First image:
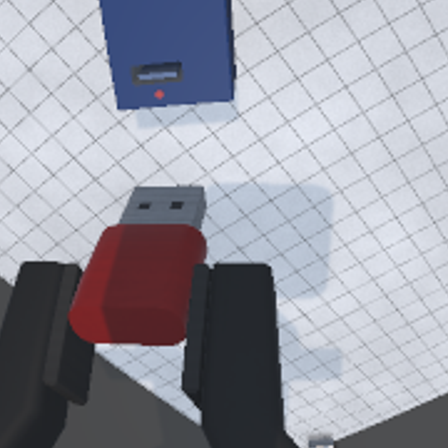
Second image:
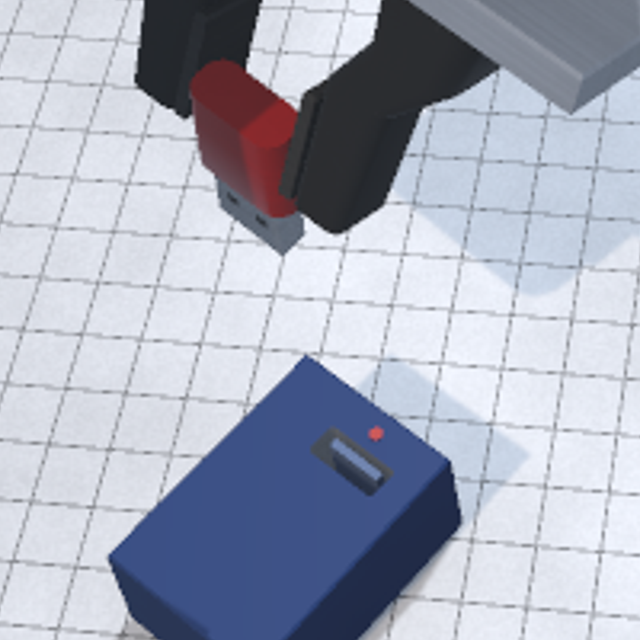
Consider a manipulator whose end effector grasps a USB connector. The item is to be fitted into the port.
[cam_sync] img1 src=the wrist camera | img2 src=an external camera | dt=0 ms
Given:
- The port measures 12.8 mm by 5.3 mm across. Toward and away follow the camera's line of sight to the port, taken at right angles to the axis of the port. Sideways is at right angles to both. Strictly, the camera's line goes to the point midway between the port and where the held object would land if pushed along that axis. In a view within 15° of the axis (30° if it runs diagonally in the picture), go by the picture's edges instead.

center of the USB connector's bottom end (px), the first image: (170, 196)
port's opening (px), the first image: (156, 73)
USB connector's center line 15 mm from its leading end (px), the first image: (149, 255)
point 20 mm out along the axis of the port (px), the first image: (142, 108)
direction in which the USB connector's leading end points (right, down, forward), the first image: [0.00, -0.64, 0.77]
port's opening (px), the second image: (351, 461)
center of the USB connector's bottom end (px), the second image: (262, 221)
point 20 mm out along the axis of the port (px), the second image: (334, 391)
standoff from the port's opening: 51 mm
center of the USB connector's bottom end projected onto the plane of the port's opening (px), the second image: (313, 414)
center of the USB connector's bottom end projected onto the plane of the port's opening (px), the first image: (197, 78)

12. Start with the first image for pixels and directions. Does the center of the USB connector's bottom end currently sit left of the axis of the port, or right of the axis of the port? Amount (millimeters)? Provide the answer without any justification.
10 mm right

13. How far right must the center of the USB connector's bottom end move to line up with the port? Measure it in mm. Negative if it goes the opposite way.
-10

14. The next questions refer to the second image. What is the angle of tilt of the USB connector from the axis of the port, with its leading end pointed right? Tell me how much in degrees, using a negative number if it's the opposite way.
-3

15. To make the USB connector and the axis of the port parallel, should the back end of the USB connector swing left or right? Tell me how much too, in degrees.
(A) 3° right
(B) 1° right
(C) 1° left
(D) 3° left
D
